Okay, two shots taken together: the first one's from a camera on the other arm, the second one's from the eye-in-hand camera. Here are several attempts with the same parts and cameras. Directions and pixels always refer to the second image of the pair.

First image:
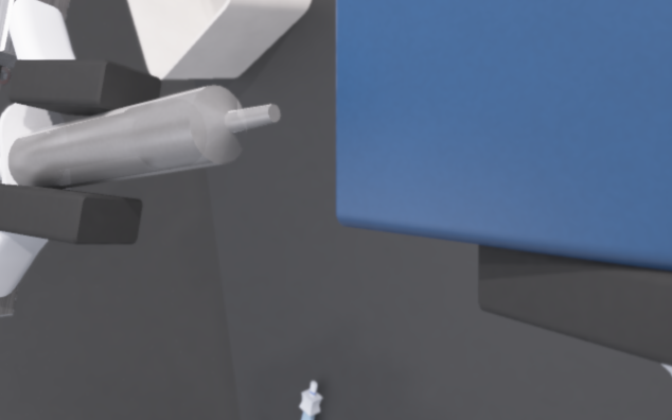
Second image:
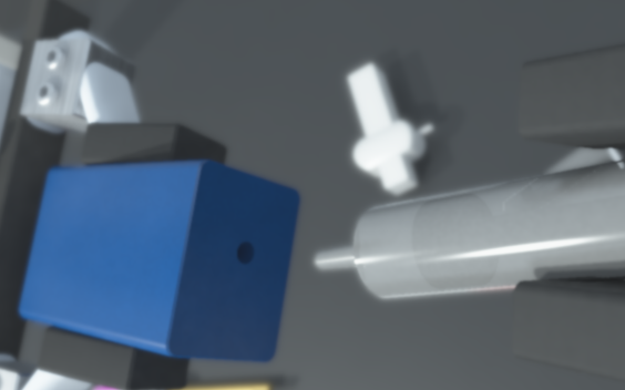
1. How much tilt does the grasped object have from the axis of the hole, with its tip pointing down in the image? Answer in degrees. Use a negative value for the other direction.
9
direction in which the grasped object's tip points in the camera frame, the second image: [-0.75, 0.14, 0.64]

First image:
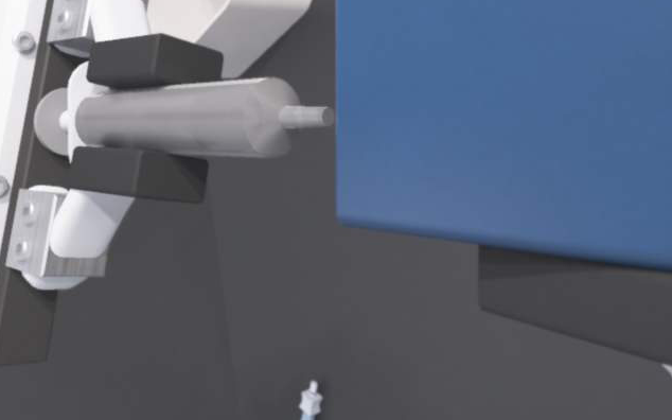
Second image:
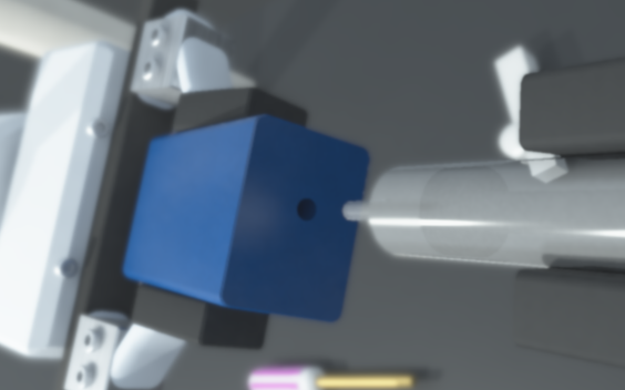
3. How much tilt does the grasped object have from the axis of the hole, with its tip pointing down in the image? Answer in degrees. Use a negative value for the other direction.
0
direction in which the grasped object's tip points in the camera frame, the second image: [-0.64, -0.01, 0.77]
